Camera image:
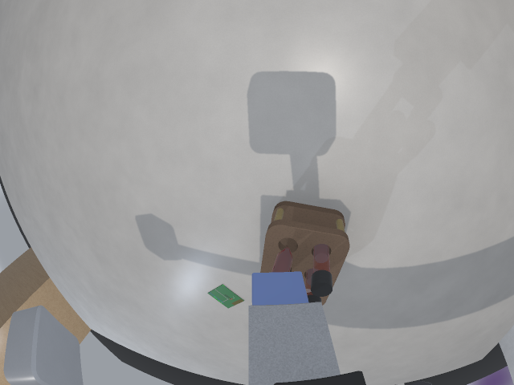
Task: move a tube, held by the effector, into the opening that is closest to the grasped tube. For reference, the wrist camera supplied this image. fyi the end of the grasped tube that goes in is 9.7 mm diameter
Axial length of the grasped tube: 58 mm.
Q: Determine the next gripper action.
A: Swing the tube's tail end 4° right, pivoting on its tip. Then guide it straight in.
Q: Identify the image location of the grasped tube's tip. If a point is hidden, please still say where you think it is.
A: (287,248)
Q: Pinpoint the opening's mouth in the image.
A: (288,245)
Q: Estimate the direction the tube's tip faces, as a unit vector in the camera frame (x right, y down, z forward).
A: [0.28, -0.42, 0.87]
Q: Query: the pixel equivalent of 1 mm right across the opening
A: 1.6
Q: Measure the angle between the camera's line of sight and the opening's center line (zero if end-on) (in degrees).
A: 38°
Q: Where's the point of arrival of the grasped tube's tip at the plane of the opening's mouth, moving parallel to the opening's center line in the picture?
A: (287,246)
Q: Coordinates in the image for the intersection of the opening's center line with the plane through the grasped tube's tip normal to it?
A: (287,247)
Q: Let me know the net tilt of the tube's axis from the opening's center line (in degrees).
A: 4°
